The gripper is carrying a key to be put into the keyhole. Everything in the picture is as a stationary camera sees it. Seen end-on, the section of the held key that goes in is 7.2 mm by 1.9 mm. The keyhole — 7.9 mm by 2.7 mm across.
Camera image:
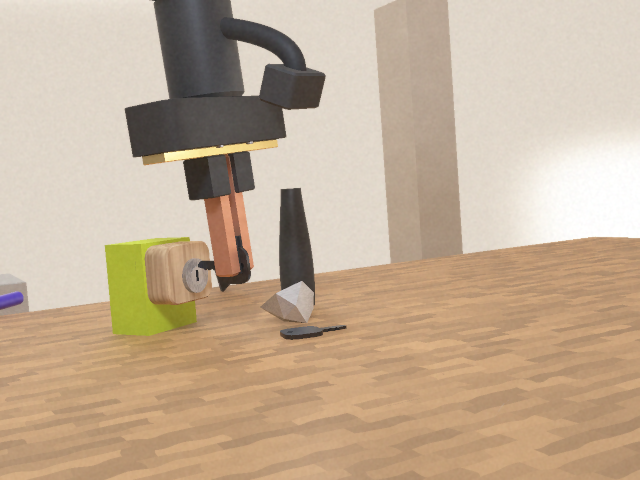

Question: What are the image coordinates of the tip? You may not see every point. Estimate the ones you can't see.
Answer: [198, 265]
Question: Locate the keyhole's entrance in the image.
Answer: [197, 275]
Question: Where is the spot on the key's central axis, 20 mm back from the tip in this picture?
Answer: [220, 265]
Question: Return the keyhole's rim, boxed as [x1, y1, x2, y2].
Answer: [195, 269, 198, 281]
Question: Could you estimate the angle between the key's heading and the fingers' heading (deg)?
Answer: 92 deg
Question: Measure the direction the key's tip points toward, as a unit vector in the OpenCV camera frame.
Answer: [-0.86, 0.03, 0.52]
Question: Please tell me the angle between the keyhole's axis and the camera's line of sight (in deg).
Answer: 50 deg
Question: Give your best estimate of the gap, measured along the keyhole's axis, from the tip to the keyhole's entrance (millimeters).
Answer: 1.9 mm
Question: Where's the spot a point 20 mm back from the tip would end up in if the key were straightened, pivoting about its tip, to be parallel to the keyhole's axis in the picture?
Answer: [220, 265]
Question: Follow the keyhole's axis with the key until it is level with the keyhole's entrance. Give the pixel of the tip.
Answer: [196, 265]
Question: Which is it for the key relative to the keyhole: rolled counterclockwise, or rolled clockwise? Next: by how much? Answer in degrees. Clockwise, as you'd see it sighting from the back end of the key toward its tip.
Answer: Hard to tell from this view: somewhere between 2 deg clockwise and 34 deg counterclockwise. I'd look again from closer, or from another side.
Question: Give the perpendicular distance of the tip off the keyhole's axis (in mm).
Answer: 7.0 mm
